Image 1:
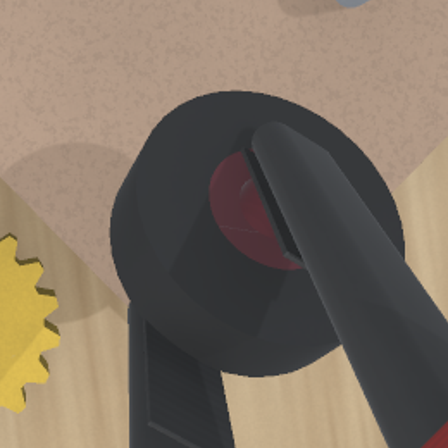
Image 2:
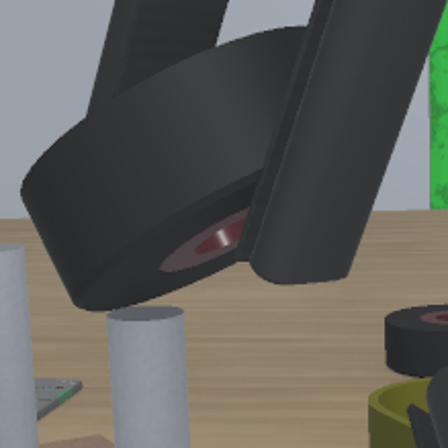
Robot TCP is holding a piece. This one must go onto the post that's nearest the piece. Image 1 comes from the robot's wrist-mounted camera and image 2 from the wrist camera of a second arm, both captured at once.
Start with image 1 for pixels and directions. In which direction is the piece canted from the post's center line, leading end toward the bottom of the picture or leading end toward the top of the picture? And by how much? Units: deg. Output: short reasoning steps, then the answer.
Leading end at (232, 250)
10 mm back along its center line: (260, 220)
If it were straight, that would be at (252, 256)
The difference has a component of 36.5 px toward the top of the picture
At about 7.12 px/mm, that's 36.5 / 7.12 = 5.1 mm
Its back end leans asin(5.1 / 10) = 31° that way, so its leading end points toward the bottom of the picture
So: 31° down
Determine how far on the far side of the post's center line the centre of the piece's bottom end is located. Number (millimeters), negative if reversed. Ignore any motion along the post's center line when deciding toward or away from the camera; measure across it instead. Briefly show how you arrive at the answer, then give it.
Image 1: leading end at (232, 250), post at (232, 169)
Image 2: leading end at (232, 233), post at (145, 313)
Let g be the gap along the axis, d the offset away from image 1's camera, and s the offset downward in image 1
s ≈ 12.7 mm
In image 1 it looks -0.6 mm out along the axis: 0.27 g + 0.95 d - 0.17 s = -0.6
In image 2 it looks 8.4 mm out along the axis: 0.98 g + 0.17 d - 0.1 s = 8.4
Solving: g = 10.1 mm, d = -1.2 mm
So: -1.2
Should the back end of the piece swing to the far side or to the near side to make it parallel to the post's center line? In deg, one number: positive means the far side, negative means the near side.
-6
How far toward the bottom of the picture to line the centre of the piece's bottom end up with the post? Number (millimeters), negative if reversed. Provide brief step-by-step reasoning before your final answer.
Leading end at (232, 250), post at (232, 169)
Gap along the axis ≈ 10.1 mm
Pushed straight on, it lands at (215, 244)
Its miss has a component of 77.0 px toward the bottom of the picture
Scale that way ≈ 6.05 px/mm
Offset = 77.0 / 6.05 = 12.7 mm
So: -12.7
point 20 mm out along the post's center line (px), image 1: (271, 167)
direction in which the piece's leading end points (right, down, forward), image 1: [-0.22, 0.52, 0.83]
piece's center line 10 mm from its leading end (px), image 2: (193, 156)
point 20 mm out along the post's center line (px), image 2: (135, 144)
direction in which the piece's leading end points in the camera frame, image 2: [0.44, 0.89, -0.14]
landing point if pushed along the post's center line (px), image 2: (236, 321)
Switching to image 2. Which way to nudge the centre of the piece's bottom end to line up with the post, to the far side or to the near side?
far side
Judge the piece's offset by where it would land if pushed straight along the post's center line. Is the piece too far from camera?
No
